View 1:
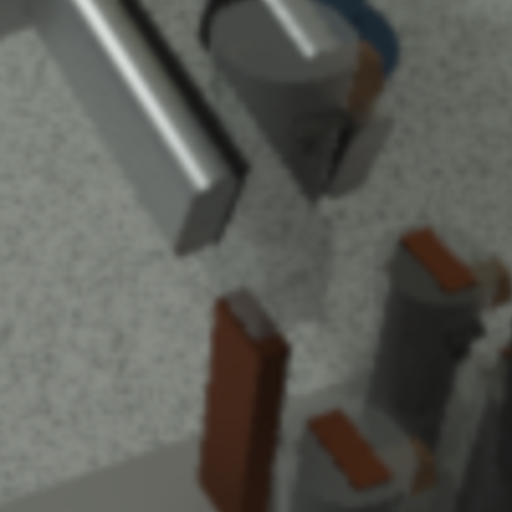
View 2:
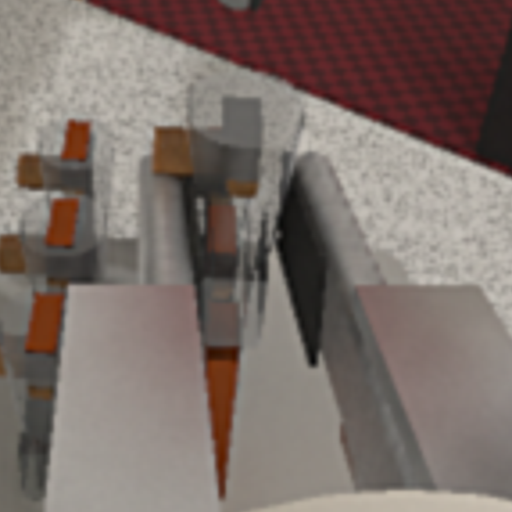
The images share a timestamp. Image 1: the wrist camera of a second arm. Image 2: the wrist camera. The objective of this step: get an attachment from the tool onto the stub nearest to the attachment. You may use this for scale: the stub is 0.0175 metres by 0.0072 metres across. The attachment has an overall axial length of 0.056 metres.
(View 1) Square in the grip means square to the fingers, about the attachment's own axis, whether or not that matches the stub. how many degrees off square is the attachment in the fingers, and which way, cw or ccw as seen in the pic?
4° cw
